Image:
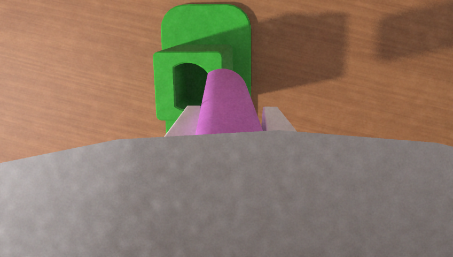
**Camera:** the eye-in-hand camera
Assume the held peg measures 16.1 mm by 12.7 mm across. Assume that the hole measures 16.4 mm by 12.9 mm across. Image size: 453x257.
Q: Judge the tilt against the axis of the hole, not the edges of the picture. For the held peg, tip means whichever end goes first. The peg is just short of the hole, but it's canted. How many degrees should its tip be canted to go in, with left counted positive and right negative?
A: -7.1°
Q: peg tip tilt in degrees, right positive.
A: -7.1
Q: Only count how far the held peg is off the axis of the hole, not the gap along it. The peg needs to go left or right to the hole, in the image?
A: Left
